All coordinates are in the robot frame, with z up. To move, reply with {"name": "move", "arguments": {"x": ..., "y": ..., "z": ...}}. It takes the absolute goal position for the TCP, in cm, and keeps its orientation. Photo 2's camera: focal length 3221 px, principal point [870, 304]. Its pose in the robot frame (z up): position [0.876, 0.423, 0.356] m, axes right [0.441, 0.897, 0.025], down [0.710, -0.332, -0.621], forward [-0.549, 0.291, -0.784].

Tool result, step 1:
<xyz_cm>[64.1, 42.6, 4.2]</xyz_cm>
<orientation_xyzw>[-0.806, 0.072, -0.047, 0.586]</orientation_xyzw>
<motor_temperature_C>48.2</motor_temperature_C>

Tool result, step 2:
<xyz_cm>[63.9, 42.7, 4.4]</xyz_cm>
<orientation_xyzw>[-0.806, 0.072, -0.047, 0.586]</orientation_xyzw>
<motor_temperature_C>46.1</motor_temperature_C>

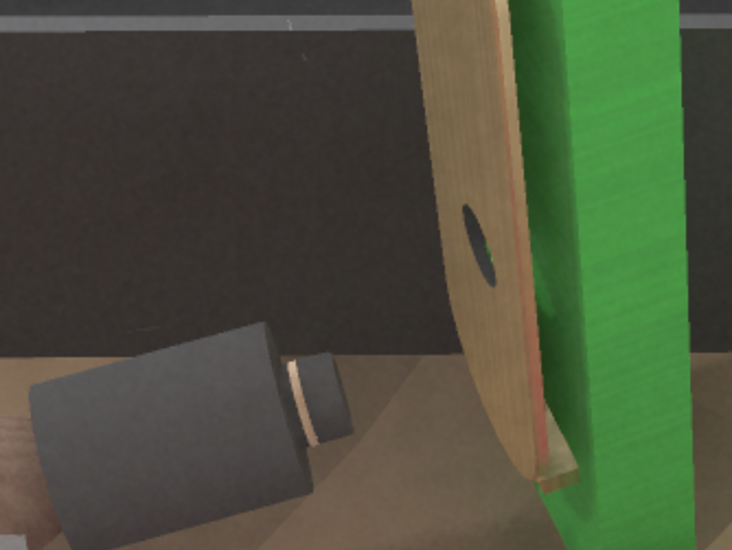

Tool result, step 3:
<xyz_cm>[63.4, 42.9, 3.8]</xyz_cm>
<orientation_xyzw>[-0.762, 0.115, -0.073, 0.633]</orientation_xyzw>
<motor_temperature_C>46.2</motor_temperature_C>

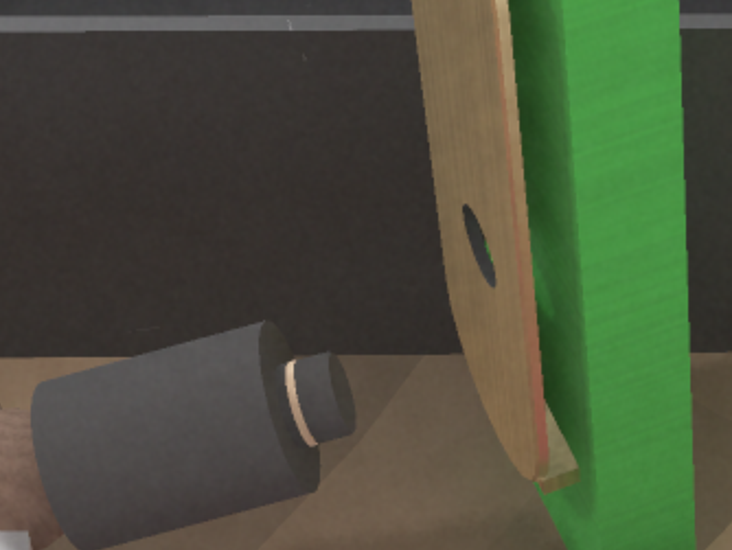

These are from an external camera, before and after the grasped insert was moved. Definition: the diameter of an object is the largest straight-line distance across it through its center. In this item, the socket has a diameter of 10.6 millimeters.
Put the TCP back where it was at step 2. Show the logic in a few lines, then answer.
Now at [63.4, 42.9, 3.8]
Move by [0.5, -0.2, 0.6]
x: 63.4 + 0.5 = 63.9
y: 42.9 - 0.2 = 42.7
z: 3.8 + 0.6 = 4.4
Final answer: {"name": "move", "arguments": {"x": 63.9, "y": 42.7, "z": 4.4}}
